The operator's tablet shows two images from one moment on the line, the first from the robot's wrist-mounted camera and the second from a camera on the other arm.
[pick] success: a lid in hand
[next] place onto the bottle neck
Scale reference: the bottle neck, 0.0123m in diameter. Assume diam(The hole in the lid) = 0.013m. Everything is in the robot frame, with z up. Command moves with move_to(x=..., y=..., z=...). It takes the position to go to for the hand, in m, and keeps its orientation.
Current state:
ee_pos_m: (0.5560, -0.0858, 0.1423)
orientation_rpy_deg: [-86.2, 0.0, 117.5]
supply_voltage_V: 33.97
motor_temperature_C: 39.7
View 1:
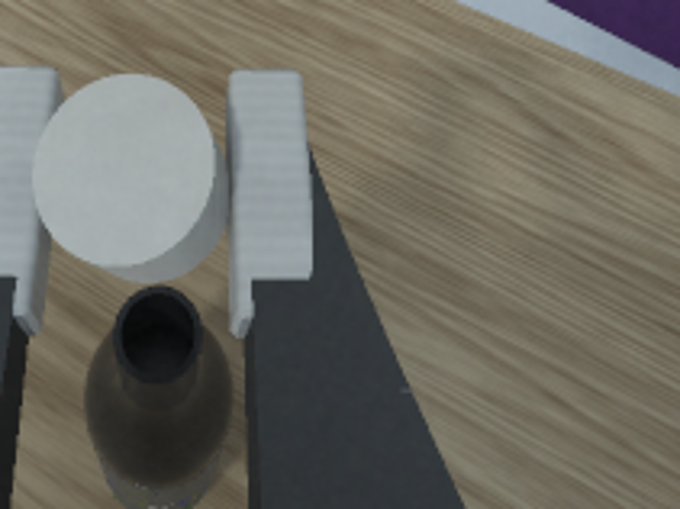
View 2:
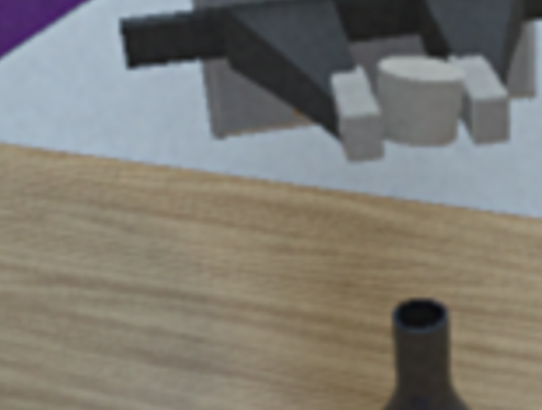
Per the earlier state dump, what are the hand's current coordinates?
(0.5560, -0.0858, 0.1423)

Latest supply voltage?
33.97 V
